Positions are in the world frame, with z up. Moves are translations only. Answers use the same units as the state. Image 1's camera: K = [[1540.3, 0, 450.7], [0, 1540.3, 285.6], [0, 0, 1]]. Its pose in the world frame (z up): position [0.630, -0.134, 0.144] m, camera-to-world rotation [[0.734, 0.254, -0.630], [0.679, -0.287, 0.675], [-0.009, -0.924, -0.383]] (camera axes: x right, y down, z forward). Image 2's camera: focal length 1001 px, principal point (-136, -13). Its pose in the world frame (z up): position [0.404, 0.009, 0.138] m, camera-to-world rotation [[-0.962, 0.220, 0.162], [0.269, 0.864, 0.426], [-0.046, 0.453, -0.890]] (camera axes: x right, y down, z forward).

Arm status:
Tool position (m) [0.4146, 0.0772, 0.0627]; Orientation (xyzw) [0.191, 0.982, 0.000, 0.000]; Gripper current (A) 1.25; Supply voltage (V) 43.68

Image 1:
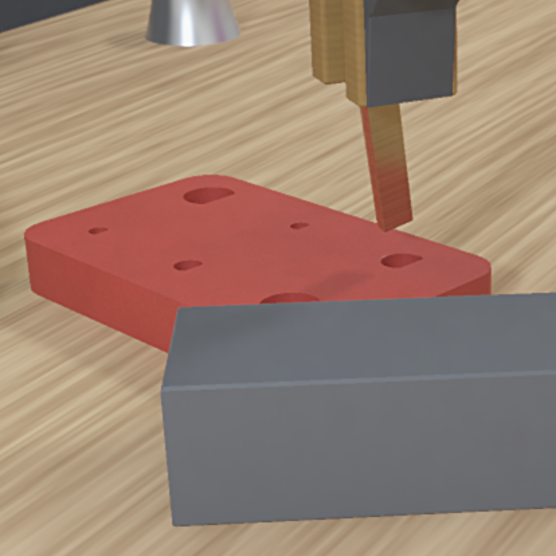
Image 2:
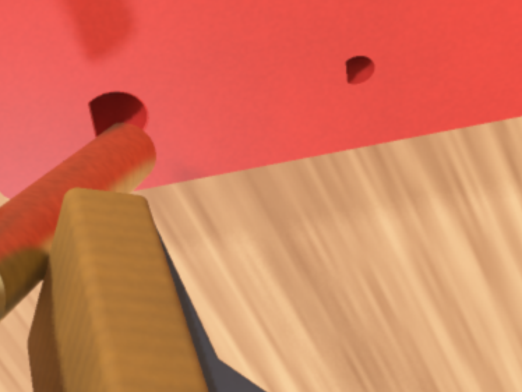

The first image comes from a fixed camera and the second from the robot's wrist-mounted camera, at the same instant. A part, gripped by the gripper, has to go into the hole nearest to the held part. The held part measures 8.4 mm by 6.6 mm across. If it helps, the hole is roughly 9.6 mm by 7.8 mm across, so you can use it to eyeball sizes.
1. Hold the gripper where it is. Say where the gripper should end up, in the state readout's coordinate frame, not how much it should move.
[0.4146, 0.0772, 0.0627]
